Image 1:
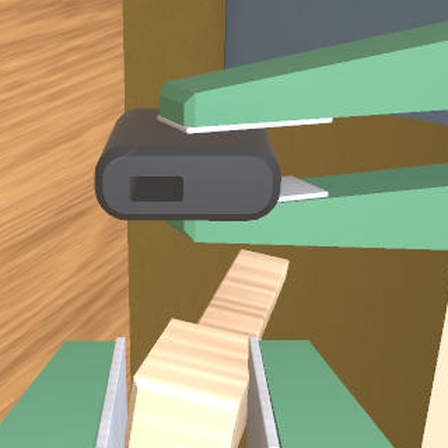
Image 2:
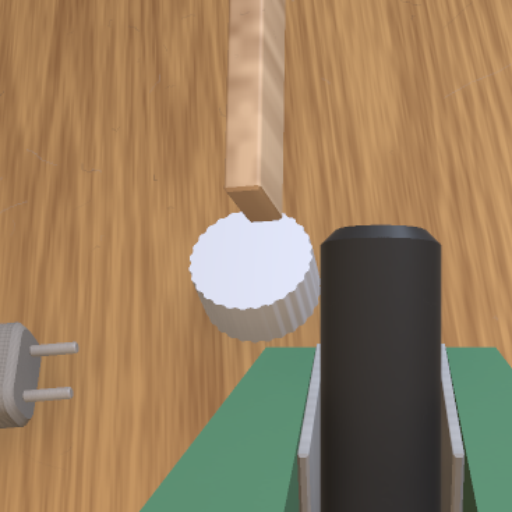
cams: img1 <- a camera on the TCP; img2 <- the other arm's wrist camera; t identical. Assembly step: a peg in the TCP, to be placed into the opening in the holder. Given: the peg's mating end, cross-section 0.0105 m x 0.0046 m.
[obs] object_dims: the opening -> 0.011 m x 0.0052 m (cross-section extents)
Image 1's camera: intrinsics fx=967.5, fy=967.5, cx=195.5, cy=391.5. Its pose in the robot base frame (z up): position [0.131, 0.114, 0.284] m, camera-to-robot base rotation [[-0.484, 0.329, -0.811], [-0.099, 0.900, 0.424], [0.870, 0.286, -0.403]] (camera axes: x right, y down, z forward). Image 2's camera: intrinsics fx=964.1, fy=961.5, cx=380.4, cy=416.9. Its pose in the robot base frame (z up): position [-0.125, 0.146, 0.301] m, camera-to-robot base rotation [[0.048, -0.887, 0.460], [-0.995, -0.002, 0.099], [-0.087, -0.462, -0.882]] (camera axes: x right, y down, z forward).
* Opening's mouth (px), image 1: x=156, y=189
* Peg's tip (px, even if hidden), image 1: x=262, y=264
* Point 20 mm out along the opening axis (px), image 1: x=152, y=214
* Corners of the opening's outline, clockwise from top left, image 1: x=129, y=176, x=183, y=176, x=183, y=201, x=129, y=201
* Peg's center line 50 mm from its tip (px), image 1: x=216, y=359
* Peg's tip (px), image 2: x=254, y=206
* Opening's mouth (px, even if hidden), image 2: x=375, y=253
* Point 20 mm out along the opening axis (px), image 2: x=375, y=116
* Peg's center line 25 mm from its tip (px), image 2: x=257, y=25
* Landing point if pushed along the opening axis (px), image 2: x=254, y=227
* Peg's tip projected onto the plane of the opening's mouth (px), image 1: x=262, y=260

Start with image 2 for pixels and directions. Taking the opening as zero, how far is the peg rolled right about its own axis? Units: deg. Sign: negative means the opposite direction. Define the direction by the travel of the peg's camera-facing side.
-10

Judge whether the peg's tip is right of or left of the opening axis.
Left

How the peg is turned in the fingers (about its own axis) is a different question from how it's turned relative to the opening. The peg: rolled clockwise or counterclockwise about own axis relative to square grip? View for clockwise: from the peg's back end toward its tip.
Clockwise

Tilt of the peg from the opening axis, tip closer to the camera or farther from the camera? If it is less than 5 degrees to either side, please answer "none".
Closer

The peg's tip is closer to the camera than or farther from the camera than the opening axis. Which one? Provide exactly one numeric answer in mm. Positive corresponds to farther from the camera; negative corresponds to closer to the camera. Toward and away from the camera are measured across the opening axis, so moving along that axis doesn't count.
-20.9

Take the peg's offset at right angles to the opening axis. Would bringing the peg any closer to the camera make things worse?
Yes
